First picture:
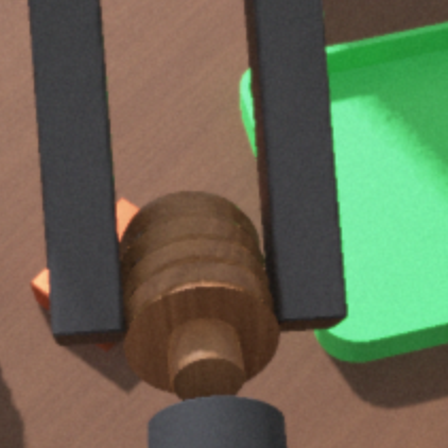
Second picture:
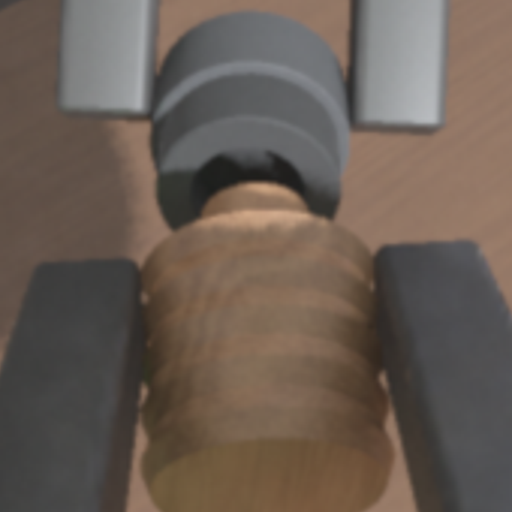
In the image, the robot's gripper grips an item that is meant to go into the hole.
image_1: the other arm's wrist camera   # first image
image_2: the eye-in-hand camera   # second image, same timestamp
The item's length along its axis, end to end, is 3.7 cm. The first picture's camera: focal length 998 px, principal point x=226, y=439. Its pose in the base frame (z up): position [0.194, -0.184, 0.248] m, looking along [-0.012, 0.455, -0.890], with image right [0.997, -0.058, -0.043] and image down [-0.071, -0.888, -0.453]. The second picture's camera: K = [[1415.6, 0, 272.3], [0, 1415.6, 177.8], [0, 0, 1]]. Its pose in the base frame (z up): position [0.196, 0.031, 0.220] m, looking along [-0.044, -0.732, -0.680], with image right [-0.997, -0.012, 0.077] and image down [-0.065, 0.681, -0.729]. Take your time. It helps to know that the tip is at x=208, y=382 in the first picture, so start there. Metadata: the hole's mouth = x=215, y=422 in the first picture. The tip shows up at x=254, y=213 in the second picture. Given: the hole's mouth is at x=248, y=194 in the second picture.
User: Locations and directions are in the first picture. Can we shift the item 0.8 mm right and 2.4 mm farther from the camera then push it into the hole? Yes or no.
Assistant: No. Tilt the item's tail end 4 degrees right and 17 degrees closer to the camera, pivoting on its tip. Then make that move, and push it straight in.
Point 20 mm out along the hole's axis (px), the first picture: x=209, y=321
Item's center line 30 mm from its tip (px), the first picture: x=190, y=267
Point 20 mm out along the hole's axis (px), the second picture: x=245, y=298
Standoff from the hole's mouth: 6.8 mm
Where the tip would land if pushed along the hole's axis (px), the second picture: x=255, y=180
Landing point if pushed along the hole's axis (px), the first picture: x=210, y=418
